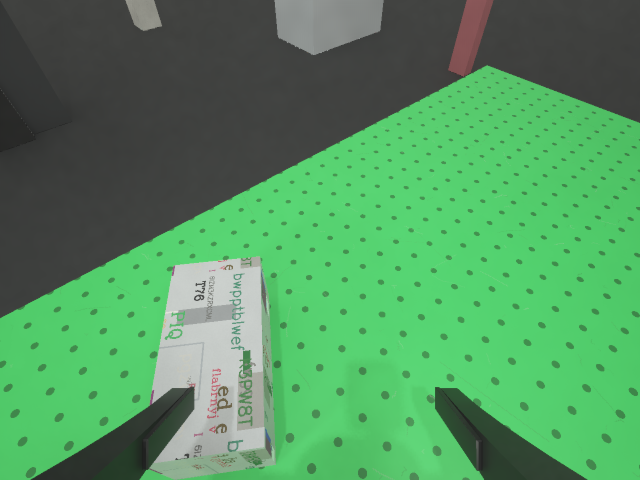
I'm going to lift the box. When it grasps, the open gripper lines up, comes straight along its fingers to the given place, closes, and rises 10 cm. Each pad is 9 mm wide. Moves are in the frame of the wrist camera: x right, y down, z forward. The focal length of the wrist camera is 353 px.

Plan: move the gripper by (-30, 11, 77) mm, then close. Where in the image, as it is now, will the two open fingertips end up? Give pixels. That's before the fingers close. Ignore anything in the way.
(190, 360) and (347, 360)

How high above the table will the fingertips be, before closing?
34 mm

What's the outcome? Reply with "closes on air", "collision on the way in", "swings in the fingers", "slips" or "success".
collision on the way in
